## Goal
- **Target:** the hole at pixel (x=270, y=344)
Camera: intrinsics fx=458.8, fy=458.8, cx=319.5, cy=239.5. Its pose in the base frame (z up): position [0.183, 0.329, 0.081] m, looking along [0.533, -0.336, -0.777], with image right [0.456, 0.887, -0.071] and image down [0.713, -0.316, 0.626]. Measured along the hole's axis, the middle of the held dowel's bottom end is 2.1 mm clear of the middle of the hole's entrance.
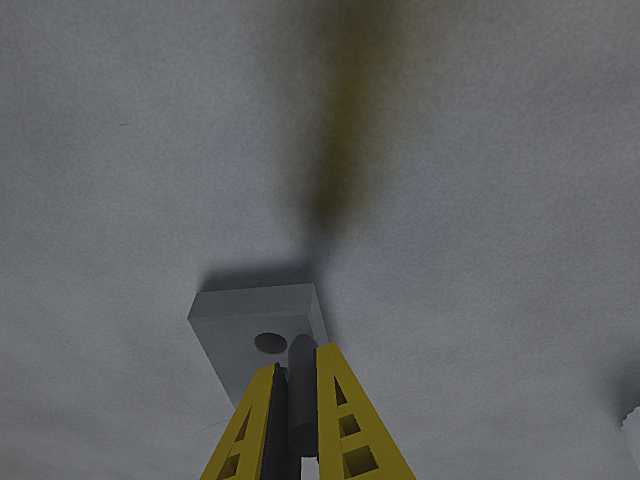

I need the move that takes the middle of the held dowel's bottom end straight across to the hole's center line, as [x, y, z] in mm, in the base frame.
[-0.2, -9.4, 0.0]
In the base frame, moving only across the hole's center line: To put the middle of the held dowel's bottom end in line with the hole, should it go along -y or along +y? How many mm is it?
9 mm -y
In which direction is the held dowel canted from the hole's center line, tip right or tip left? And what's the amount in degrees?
5° left
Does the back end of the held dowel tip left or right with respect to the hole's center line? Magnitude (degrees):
5° right
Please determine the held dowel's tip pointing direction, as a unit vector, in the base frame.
[0.25, -0.28, -0.93]
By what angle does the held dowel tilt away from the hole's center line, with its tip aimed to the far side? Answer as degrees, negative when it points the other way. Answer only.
21
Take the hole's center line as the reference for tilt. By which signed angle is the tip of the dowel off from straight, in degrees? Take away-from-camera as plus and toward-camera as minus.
+21°
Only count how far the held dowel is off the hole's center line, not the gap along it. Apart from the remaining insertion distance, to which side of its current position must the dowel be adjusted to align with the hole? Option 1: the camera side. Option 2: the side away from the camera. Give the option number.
2
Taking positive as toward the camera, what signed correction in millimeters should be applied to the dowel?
-5 mm
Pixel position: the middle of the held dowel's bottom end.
(303, 342)
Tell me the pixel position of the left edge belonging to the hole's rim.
(254, 341)
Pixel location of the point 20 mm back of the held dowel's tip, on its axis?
(306, 395)
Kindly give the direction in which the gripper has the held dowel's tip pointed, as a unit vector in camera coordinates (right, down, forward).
[-0.07, -0.32, 0.95]
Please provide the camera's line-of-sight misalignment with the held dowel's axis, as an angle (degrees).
31
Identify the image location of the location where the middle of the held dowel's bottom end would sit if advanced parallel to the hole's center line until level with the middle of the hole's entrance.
(304, 335)
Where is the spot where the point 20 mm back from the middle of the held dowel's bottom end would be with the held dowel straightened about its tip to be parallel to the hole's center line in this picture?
(293, 420)
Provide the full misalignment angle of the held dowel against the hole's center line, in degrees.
22
